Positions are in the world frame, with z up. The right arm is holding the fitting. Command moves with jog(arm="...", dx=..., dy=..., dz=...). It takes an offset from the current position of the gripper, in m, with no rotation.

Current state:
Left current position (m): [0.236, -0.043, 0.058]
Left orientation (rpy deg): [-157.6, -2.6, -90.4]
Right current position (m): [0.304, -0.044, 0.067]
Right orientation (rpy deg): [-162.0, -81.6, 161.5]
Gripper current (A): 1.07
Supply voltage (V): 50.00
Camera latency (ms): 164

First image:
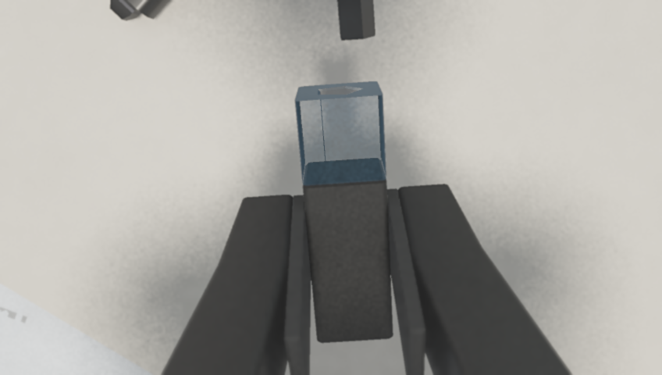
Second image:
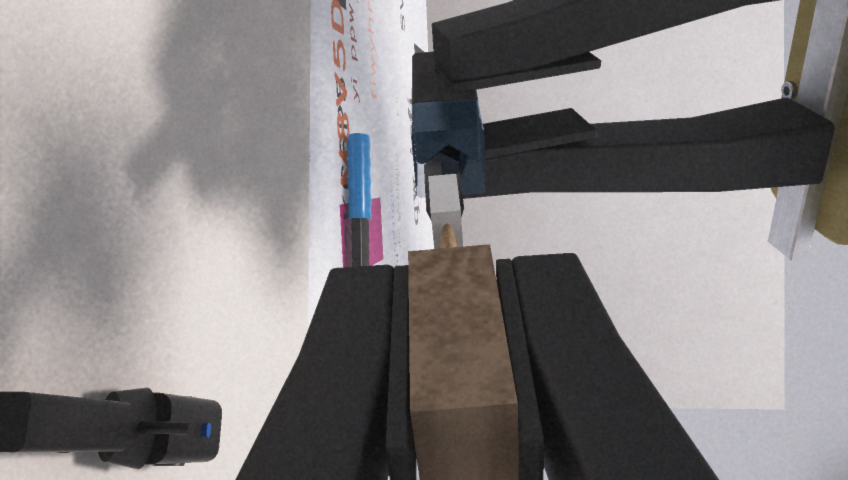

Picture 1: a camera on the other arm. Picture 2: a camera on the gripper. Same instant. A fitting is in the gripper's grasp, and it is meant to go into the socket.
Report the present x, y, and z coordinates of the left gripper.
[0.236, -0.043, 0.058]
